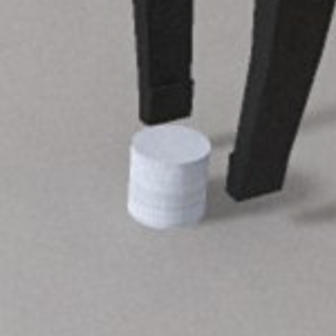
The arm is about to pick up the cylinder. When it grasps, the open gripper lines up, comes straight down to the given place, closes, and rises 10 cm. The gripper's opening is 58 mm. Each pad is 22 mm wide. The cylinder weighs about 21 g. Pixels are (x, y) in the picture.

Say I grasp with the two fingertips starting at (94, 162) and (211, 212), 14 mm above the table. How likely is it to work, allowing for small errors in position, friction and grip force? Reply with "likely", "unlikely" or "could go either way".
likely
